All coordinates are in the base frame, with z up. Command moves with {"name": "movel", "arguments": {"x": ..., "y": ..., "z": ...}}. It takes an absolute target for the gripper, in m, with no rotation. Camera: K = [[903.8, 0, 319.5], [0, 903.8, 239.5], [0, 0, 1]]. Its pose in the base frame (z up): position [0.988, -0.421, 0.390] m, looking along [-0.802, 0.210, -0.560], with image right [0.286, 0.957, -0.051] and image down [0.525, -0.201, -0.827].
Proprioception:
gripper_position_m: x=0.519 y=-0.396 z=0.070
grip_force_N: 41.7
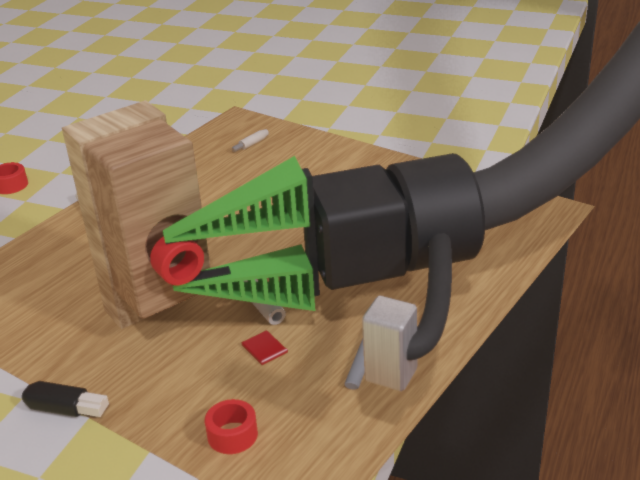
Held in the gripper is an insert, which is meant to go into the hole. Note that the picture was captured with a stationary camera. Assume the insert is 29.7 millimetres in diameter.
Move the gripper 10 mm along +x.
{"name": "movel", "arguments": {"x": 0.529, "y": -0.396, "z": 0.070}}
